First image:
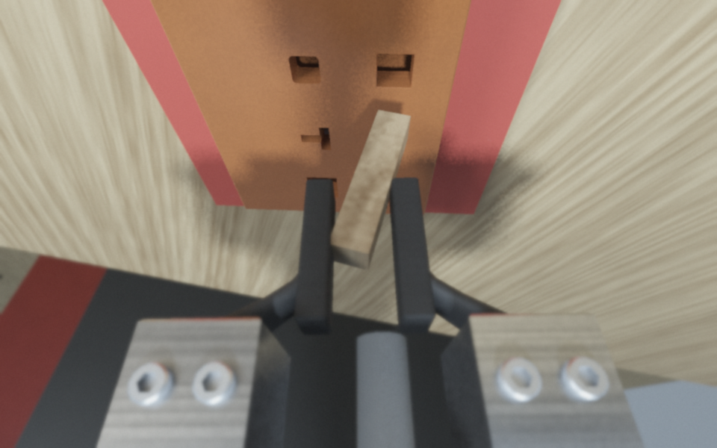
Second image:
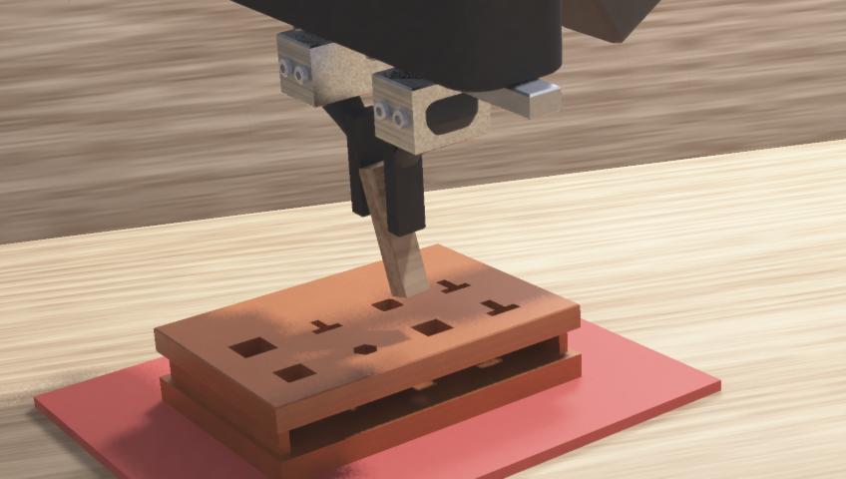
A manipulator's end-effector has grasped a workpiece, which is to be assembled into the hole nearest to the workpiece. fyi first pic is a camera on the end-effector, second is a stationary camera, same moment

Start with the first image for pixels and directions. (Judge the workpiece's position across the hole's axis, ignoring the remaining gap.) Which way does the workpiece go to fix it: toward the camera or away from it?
Toward the camera, 6.2 mm.

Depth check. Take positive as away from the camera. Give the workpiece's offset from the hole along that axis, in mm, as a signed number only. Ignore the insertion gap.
+6.2

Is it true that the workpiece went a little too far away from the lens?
Yes

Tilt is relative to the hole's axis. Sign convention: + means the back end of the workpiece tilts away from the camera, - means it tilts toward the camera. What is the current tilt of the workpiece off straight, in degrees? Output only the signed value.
+4

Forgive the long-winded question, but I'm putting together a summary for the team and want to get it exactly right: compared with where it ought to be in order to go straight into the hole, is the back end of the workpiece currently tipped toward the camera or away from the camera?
Away

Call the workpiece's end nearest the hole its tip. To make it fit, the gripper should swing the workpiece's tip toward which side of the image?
Left
